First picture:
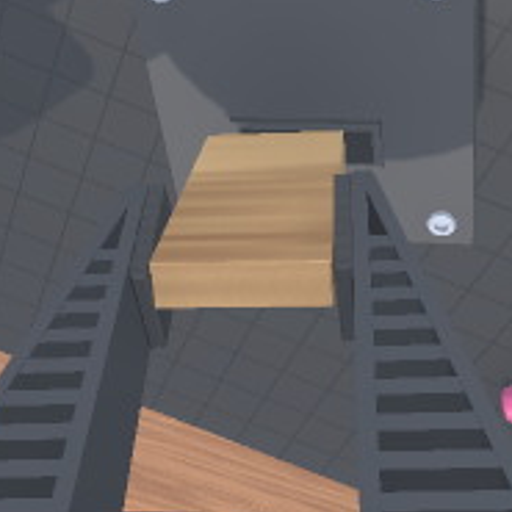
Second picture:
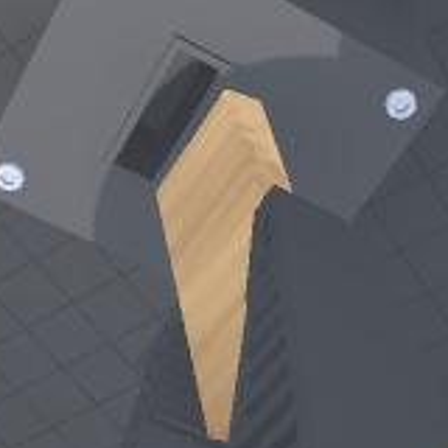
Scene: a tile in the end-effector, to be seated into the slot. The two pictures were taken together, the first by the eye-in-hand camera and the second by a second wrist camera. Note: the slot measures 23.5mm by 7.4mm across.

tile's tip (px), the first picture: [276, 150]
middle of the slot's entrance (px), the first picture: [306, 146]
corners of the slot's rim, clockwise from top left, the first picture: [238, 129], [371, 131], [374, 164], [244, 161]
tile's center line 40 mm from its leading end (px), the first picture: [247, 262]
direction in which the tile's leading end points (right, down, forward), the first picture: [0.12, -0.33, 0.94]
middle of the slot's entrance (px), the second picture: [165, 117]
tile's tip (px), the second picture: [206, 146]
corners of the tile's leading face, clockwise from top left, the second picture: [225, 88], [260, 100], [189, 200], [155, 191]
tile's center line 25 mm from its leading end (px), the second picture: [239, 265]
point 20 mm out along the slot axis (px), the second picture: [155, 178]
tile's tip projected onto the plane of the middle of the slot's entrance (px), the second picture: [208, 121]
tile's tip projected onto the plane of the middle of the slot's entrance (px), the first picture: [285, 117]
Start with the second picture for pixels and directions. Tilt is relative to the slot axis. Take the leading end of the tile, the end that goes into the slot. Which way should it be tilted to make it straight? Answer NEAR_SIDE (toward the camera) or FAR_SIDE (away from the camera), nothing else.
FAR_SIDE
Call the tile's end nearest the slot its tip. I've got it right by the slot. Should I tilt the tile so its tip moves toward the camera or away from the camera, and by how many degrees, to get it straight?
Tip away from the camera, 13°
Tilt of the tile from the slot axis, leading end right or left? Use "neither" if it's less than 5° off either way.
left
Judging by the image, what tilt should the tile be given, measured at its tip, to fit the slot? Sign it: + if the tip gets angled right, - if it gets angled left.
14°
